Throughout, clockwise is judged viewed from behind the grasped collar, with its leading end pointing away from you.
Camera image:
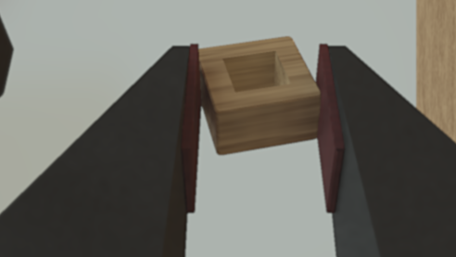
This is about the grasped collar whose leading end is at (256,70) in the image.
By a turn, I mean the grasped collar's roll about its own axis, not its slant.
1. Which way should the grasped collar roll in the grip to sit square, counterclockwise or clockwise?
counterclockwise

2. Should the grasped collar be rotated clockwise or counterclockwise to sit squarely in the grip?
counterclockwise
